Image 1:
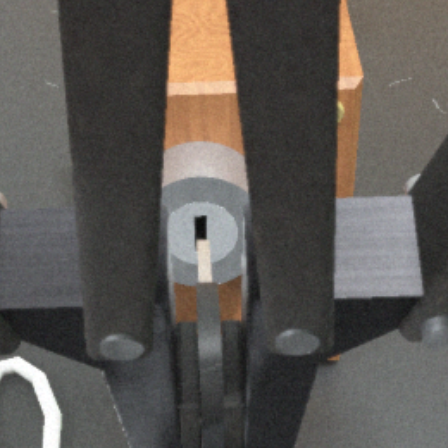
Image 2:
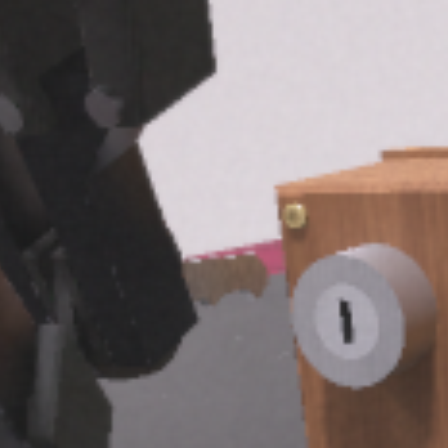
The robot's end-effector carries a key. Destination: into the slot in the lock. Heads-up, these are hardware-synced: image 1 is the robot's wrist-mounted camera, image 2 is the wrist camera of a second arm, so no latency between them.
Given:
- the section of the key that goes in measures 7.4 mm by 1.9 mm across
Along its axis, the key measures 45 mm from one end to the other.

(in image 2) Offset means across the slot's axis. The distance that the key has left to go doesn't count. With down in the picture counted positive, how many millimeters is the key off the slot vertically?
-12 mm
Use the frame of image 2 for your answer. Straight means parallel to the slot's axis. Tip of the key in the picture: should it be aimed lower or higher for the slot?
higher
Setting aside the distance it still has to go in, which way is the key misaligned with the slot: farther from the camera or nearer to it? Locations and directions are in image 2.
Nearer
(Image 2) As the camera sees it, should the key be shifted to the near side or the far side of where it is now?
the far side
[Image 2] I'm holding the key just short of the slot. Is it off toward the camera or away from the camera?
It's off toward the camera.
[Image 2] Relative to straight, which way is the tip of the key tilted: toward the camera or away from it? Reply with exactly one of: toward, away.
away
